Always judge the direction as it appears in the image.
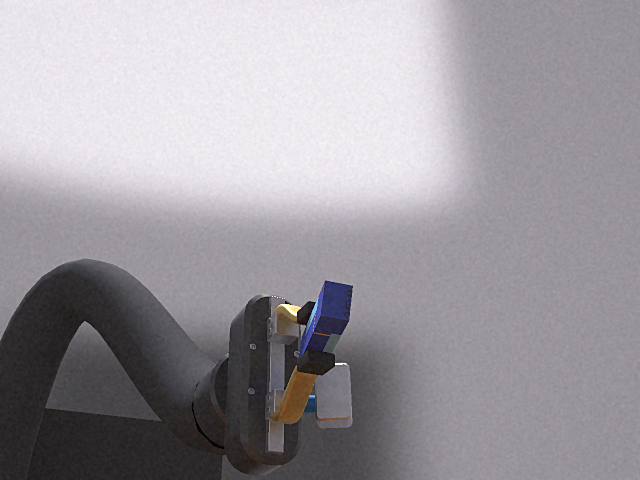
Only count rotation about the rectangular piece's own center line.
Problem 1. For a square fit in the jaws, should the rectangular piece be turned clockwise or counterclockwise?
counterclockwise
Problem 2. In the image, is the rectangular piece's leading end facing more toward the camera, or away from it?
toward
